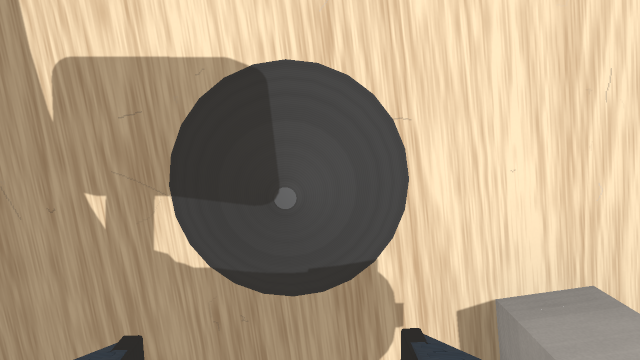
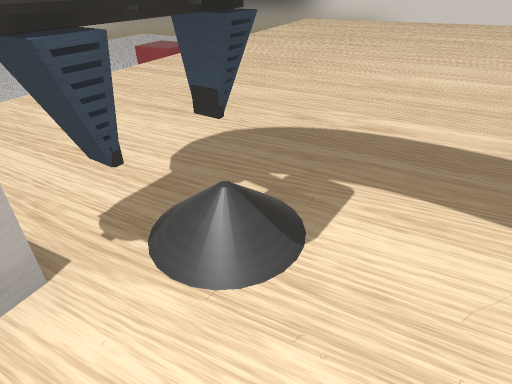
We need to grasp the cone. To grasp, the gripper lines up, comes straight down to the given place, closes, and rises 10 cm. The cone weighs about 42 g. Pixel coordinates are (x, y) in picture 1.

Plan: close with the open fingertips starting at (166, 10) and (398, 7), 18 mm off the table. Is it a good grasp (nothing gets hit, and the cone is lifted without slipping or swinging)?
No
